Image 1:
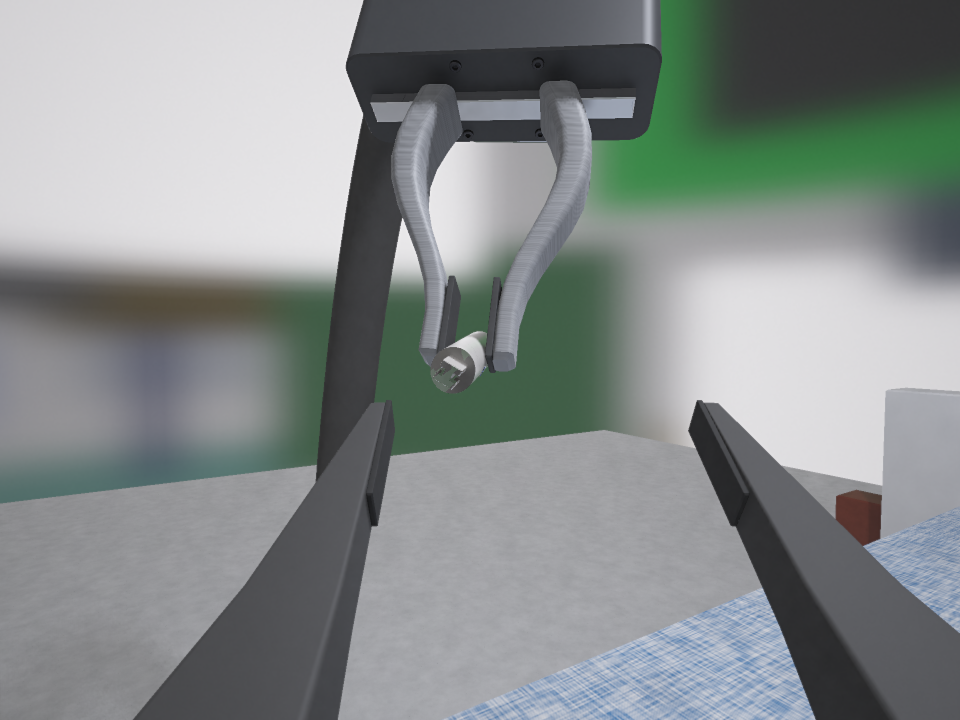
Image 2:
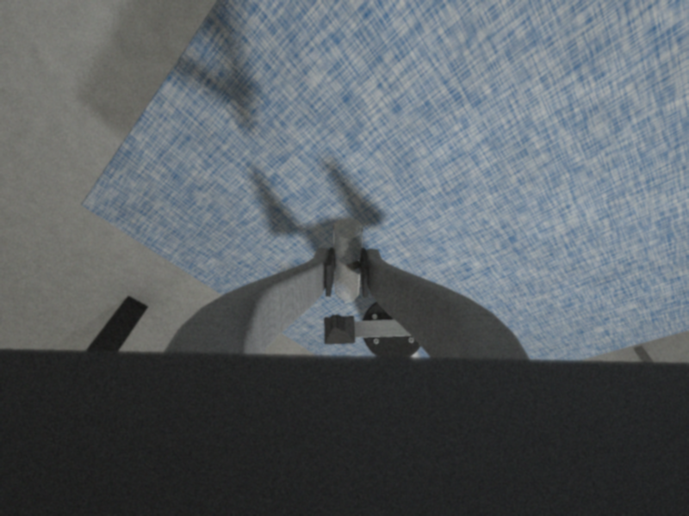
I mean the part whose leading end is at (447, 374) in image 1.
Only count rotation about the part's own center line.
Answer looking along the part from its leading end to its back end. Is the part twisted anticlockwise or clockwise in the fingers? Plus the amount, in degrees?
Clockwise, 28°
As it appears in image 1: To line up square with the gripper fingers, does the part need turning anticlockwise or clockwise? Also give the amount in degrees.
Anticlockwise, 28°
